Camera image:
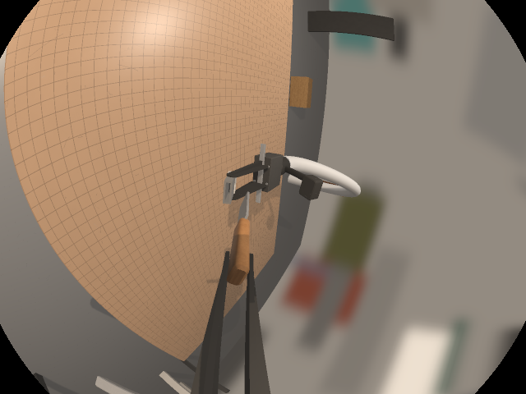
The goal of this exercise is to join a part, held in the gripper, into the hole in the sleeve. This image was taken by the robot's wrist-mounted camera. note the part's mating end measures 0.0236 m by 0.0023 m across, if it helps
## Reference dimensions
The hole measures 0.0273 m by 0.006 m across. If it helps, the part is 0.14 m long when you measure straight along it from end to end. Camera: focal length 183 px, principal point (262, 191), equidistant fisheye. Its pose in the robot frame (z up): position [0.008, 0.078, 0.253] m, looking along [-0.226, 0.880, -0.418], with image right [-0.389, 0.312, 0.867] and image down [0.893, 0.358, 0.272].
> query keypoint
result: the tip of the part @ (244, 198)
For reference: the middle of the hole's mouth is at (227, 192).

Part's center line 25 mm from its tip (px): (244, 205)
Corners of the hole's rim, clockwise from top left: (225, 182), (230, 183), (228, 202), (224, 201)
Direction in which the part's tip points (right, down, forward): [-0.05, -0.30, 0.95]
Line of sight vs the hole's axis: 18.9°

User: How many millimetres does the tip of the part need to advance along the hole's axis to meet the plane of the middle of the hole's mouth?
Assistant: Unclear at this size: about 7 to 33 mm. A closer look would help.
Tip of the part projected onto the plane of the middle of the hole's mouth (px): (245, 194)

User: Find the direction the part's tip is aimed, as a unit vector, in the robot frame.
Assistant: [-0.46, 0.71, -0.53]

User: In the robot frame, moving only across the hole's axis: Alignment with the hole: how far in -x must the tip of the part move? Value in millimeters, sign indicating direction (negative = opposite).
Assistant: -7

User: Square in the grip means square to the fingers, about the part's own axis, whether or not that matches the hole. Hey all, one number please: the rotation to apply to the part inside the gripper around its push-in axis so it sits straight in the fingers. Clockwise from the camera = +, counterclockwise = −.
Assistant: -18.7°

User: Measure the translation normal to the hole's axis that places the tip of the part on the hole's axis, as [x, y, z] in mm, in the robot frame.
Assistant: [7.4, -10.2, -20.4]

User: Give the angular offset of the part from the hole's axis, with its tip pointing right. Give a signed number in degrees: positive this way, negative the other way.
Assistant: 0.0

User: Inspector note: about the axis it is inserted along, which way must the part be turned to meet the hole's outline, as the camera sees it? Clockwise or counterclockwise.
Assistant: counterclockwise

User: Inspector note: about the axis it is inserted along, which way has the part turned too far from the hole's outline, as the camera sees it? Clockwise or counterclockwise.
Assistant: clockwise

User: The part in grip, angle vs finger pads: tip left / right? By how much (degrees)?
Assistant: 0.0°
